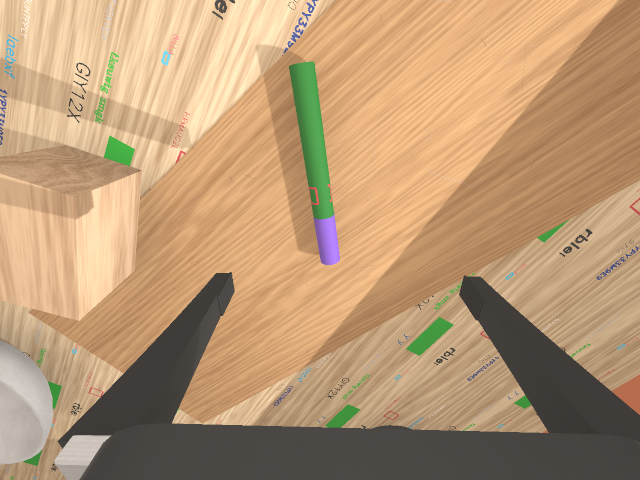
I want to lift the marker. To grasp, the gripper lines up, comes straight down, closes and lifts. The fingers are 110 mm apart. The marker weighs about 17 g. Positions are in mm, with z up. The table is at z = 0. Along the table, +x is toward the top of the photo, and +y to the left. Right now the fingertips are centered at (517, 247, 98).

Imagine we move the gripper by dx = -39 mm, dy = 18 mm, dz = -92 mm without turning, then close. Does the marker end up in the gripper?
Yes

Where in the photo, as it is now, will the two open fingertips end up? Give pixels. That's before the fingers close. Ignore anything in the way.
(250, 257) and (382, 259)

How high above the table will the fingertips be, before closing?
7 mm
